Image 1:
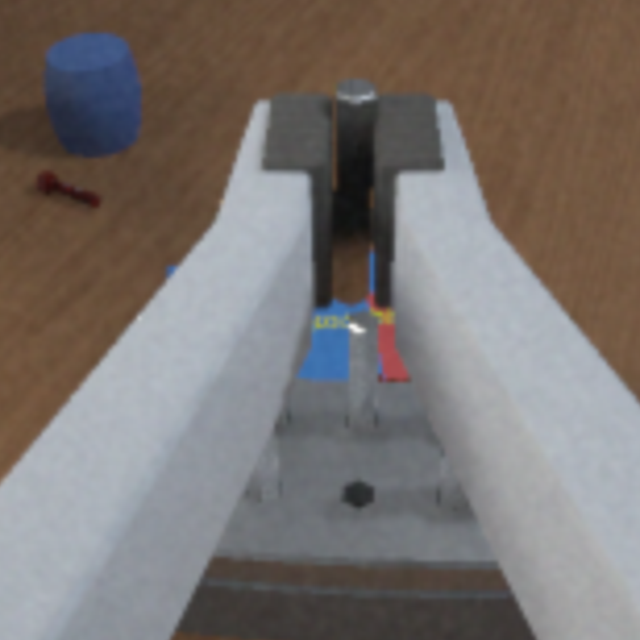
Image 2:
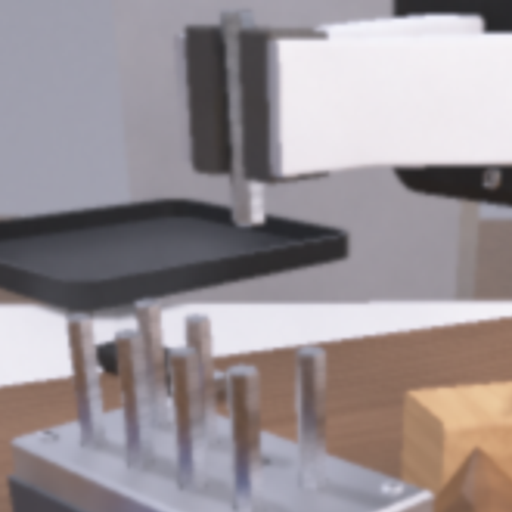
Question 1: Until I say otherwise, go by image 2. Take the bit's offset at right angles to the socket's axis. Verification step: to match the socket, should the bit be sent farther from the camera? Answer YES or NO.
YES
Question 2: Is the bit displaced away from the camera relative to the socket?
No
